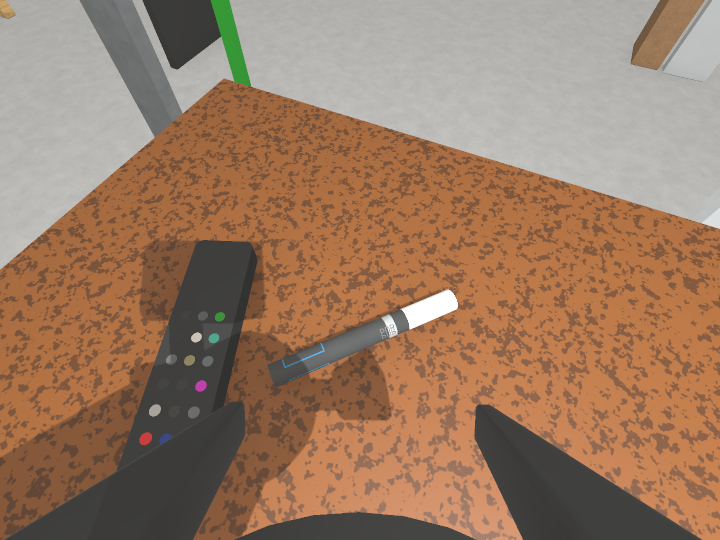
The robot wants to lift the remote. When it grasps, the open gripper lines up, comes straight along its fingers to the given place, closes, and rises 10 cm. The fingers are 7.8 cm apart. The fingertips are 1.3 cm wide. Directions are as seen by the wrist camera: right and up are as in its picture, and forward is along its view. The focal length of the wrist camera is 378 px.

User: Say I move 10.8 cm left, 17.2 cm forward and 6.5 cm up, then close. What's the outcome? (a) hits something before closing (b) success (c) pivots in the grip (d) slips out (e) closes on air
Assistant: b

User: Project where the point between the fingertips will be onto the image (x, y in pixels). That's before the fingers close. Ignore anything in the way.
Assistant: [224, 251]

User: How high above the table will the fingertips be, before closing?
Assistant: 1.3 cm
